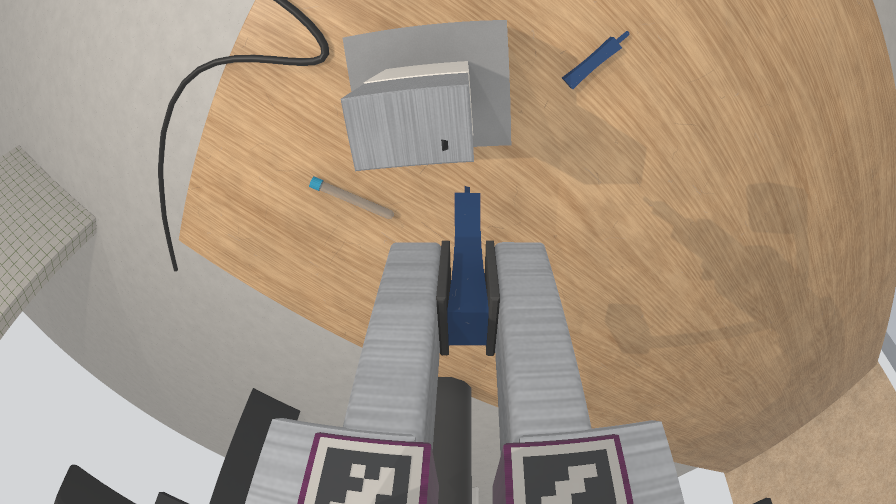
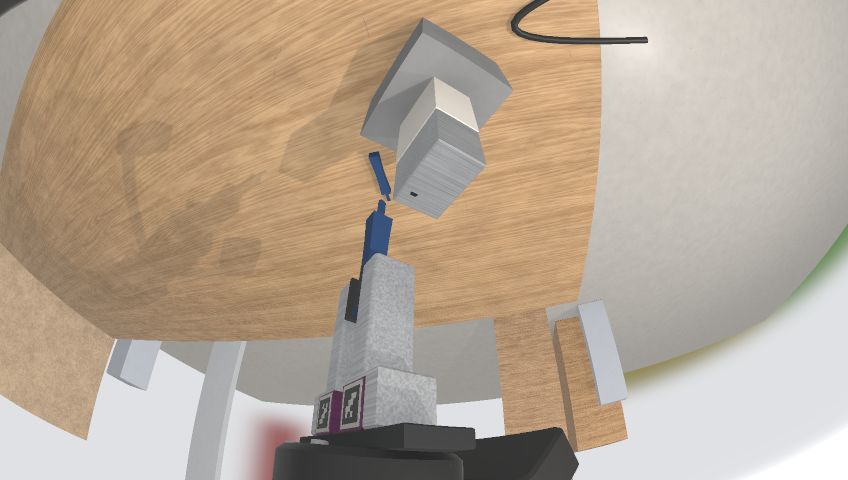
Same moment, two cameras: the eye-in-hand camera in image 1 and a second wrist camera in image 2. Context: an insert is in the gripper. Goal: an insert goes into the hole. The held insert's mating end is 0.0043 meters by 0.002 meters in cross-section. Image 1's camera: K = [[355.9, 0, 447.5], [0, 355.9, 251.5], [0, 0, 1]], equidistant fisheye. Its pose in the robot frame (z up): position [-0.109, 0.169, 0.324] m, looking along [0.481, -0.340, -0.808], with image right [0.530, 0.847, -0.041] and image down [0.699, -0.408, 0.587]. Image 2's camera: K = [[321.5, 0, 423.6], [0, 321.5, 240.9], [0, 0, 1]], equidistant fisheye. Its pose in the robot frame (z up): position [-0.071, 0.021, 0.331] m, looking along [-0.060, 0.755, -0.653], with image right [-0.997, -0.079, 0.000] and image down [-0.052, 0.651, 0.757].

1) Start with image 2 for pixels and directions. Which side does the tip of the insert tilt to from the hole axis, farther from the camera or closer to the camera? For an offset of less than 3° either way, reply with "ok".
ok
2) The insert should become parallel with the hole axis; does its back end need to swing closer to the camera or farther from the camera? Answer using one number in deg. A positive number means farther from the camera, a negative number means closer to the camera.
0.0
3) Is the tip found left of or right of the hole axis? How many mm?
17 mm left
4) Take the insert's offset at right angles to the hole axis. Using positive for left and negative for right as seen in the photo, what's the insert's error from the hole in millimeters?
+17 mm
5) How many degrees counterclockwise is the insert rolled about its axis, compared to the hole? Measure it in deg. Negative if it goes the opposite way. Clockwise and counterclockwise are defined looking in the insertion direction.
-3.9
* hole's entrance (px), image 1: (444, 145)
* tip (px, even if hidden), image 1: (467, 188)
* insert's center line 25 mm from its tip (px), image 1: (467, 222)
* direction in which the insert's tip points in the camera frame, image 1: [0.04, -0.59, 0.81]
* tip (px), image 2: (381, 200)
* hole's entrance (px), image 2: (413, 194)
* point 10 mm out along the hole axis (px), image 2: (413, 206)
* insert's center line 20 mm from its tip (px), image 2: (378, 227)
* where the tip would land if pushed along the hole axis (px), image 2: (383, 192)
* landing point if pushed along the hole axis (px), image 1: (466, 180)
